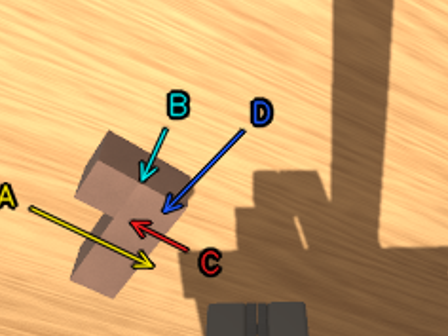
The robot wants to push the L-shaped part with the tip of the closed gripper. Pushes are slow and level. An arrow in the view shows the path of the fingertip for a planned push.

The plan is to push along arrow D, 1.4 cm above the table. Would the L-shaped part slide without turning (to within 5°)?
No
